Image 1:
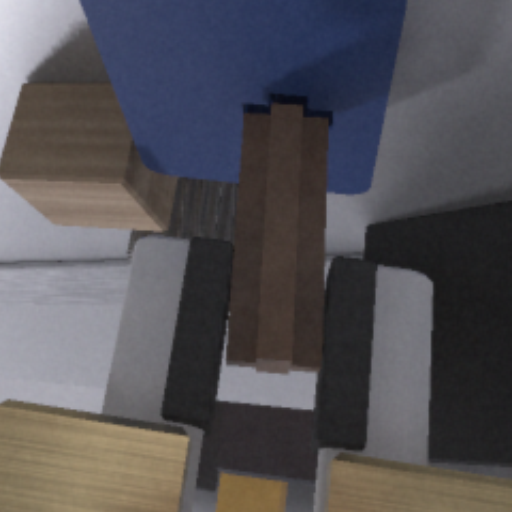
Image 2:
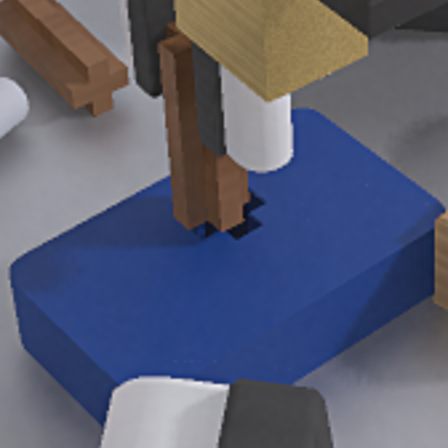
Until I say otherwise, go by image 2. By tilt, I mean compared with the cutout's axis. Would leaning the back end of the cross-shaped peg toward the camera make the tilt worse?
No

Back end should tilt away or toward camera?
toward

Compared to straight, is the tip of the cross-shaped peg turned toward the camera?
Yes

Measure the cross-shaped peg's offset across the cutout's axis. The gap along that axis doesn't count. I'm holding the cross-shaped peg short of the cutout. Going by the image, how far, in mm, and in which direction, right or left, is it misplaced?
2.1 mm, left

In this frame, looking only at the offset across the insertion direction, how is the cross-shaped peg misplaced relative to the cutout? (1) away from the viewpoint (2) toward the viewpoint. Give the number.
2

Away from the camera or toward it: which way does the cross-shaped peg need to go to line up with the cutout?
away

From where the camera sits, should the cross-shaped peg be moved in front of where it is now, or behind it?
behind
